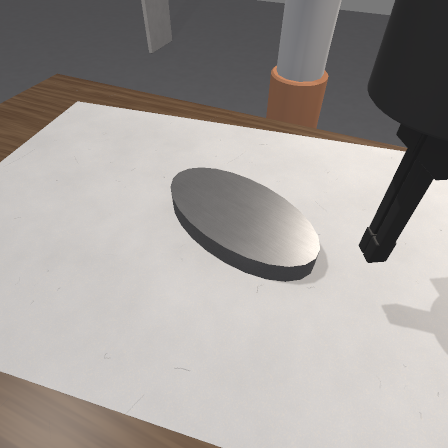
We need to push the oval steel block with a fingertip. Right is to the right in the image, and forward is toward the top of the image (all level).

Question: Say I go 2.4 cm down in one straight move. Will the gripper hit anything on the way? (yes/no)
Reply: no
